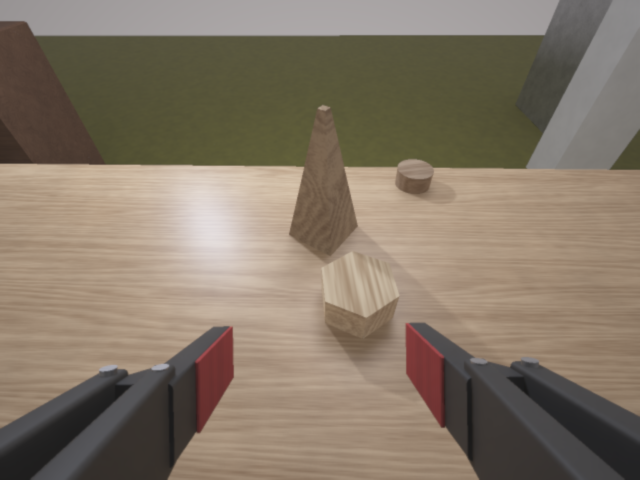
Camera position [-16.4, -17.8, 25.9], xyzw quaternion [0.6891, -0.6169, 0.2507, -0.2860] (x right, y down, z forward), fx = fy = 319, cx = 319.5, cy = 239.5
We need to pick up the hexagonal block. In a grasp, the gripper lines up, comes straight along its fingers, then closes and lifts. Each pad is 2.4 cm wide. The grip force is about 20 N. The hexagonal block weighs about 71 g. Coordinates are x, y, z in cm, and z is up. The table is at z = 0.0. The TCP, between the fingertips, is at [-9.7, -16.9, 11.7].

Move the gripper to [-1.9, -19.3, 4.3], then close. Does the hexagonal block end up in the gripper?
No.
